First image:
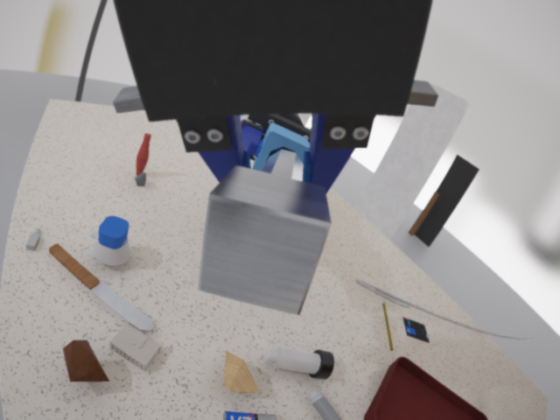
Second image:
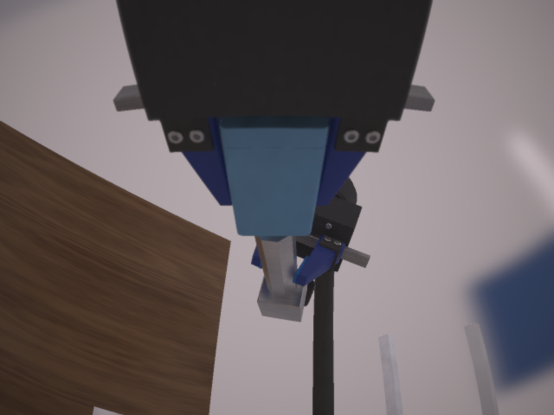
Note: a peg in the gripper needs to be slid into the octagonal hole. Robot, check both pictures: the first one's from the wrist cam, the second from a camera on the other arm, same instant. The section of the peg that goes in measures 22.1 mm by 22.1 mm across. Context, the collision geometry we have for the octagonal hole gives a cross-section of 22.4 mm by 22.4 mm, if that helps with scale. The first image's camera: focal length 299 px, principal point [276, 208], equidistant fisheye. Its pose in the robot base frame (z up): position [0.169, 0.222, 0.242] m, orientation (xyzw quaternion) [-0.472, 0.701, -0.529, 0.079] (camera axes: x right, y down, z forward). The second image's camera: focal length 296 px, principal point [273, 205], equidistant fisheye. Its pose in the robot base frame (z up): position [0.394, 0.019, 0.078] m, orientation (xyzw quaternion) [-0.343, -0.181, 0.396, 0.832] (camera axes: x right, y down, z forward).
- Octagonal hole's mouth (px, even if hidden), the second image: [273, 206]
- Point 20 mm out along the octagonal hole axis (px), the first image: [283, 170]
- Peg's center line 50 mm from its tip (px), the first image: [277, 193]
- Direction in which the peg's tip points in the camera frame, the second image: [-0.09, -0.66, -0.75]

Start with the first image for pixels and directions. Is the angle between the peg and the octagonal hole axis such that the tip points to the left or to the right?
Right

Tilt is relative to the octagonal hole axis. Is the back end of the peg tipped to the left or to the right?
left
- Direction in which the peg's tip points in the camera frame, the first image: [0.10, -0.37, 0.93]

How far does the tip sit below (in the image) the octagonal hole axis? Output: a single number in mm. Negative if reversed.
-1.6

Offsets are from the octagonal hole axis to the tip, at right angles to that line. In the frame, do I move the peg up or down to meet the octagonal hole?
down
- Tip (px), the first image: [284, 167]
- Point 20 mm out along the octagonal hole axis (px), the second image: [273, 229]
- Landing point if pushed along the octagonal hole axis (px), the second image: [273, 203]
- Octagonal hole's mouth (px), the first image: [282, 163]

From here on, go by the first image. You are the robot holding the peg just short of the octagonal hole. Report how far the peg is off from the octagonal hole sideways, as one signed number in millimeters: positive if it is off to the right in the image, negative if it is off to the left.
+0.9 mm

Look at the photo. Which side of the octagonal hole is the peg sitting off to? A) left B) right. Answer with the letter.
B
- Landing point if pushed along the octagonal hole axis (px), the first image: [284, 161]
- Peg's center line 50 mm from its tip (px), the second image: [280, 268]
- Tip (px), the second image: [273, 224]

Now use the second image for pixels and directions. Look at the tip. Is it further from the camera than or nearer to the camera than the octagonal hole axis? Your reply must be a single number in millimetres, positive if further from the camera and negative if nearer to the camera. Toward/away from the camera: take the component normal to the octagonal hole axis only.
1.8

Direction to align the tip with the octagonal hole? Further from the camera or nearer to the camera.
Nearer
